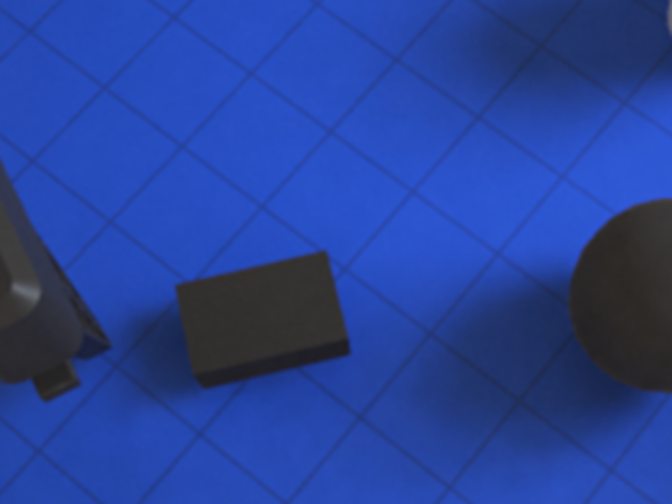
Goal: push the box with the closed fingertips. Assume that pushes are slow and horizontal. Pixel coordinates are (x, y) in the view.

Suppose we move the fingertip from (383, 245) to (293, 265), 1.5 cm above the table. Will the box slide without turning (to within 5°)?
No.
